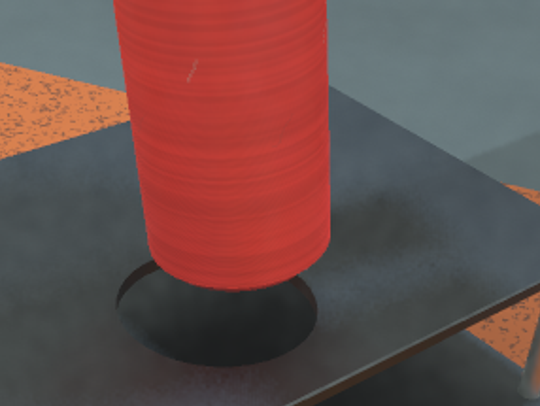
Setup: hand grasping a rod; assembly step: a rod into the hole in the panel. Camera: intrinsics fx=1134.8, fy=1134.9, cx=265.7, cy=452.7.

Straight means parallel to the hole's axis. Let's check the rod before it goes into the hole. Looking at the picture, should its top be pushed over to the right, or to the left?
Right
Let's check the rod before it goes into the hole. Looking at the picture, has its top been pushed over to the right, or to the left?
Left
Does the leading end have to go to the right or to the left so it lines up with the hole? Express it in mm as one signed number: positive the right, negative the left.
-3
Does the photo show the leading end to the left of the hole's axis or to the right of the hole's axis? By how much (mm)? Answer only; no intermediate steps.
3 mm right
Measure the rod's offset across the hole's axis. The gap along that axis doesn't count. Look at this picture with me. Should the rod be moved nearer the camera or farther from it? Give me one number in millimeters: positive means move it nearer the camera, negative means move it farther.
+4 mm
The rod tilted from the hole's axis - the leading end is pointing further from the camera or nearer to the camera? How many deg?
1° further
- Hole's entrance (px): (217, 303)
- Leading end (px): (240, 245)
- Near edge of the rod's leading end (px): (238, 291)
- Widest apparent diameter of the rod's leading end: 157 px
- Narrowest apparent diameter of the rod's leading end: 87 px
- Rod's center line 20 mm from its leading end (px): (231, 140)
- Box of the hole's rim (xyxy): [116, 248, 317, 366]
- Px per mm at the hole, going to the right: 5.6
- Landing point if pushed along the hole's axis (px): (237, 292)
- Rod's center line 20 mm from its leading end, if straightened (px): (246, 140)
